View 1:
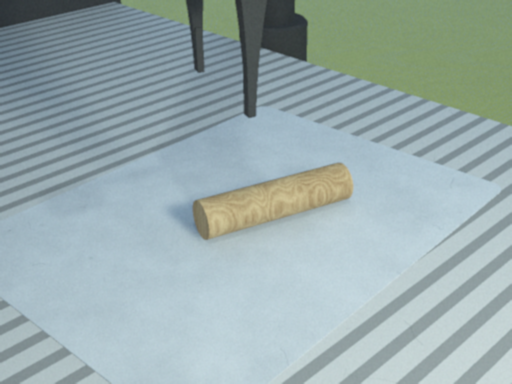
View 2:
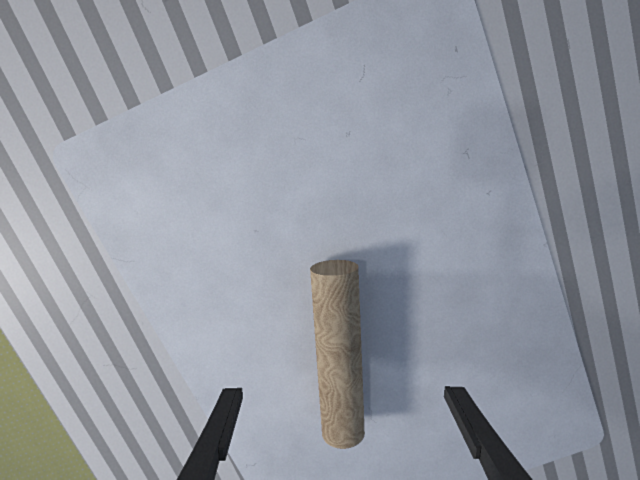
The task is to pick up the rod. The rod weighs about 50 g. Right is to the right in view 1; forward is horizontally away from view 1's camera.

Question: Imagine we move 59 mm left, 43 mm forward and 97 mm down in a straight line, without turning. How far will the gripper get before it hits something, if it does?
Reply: All the way
